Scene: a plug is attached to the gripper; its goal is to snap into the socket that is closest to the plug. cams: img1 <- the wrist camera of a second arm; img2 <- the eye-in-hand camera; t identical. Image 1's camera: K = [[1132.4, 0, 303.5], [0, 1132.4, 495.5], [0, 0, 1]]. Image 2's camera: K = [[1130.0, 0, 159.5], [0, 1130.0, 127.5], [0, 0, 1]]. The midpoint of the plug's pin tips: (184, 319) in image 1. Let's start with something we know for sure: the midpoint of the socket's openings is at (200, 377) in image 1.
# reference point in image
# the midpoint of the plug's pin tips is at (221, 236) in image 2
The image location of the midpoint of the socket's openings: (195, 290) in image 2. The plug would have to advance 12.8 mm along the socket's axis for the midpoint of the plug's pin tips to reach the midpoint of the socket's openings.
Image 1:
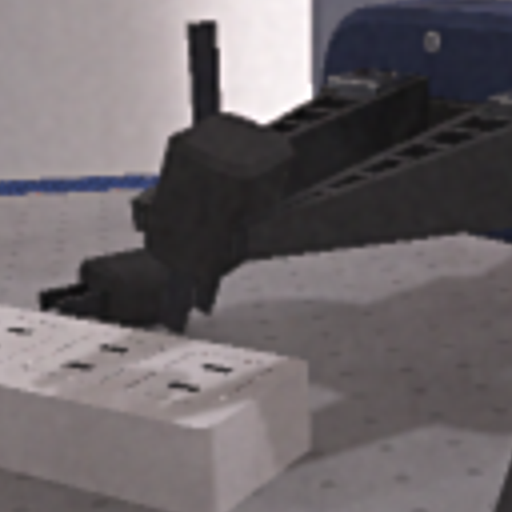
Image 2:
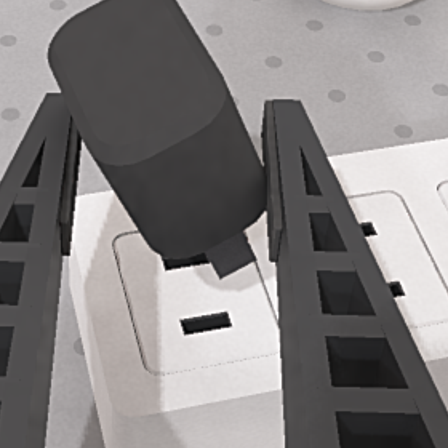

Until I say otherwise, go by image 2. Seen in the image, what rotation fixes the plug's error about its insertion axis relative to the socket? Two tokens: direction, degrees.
clockwise 7.3
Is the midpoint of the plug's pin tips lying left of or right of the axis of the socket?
Right
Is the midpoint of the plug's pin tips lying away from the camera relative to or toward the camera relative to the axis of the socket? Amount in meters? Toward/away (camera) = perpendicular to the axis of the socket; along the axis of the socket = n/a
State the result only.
Away, 0.0012 m
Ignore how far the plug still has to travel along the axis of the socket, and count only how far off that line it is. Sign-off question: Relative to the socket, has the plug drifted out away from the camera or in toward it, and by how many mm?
Out away from the camera, 1.2 mm
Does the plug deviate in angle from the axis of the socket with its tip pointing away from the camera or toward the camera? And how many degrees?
Away, 7.5°
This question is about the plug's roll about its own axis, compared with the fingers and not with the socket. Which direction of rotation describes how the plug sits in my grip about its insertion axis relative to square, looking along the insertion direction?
Counterclockwise
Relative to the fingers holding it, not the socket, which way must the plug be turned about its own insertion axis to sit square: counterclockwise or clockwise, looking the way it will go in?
Clockwise
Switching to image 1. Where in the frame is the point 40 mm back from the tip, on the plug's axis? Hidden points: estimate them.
(232, 146)
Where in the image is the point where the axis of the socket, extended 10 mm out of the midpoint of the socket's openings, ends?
(197, 334)
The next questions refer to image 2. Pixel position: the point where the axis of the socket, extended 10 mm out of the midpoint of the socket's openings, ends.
(199, 252)
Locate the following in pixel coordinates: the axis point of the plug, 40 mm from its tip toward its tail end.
(132, 70)
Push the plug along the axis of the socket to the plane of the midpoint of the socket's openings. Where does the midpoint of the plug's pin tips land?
(215, 287)
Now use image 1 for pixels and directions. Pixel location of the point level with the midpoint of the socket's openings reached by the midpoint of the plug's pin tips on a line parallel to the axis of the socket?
(188, 375)
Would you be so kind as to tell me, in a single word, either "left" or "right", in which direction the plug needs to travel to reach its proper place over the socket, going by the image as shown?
right
